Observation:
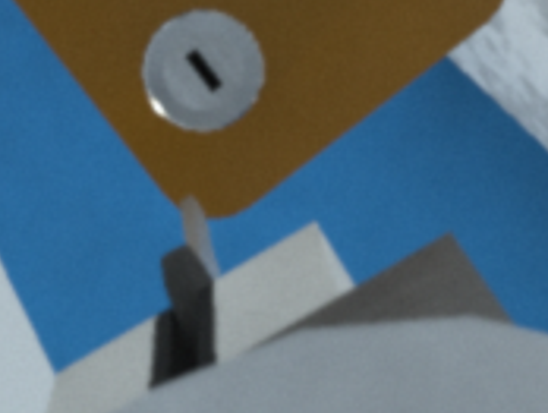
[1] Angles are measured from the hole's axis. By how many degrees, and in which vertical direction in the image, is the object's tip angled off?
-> 9° up
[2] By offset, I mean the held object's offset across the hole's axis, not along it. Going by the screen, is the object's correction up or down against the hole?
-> The correction is up on the screen.
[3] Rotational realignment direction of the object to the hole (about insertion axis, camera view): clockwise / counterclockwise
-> counterclockwise
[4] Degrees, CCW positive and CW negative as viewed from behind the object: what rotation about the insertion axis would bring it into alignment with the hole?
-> 7°
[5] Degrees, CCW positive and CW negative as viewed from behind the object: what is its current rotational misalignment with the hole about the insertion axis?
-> -7°
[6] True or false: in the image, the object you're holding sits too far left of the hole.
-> True
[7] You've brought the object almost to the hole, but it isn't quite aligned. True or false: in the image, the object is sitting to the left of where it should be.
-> True
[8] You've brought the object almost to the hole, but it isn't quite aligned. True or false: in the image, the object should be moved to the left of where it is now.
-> False
